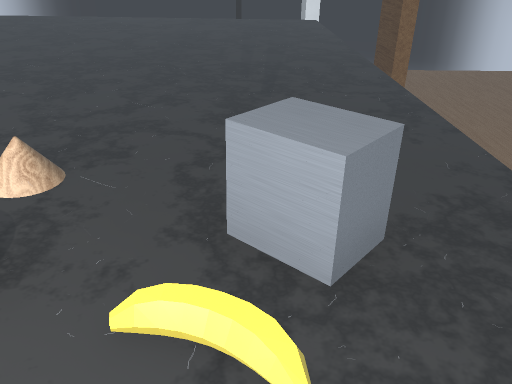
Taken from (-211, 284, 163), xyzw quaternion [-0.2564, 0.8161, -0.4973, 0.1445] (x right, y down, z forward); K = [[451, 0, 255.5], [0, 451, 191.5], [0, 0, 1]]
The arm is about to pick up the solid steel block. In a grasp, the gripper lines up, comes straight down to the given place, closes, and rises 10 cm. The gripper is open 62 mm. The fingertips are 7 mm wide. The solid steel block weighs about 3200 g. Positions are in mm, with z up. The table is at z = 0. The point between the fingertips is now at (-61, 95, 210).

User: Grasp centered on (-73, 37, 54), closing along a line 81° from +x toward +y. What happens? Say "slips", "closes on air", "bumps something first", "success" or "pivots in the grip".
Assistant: bumps something first
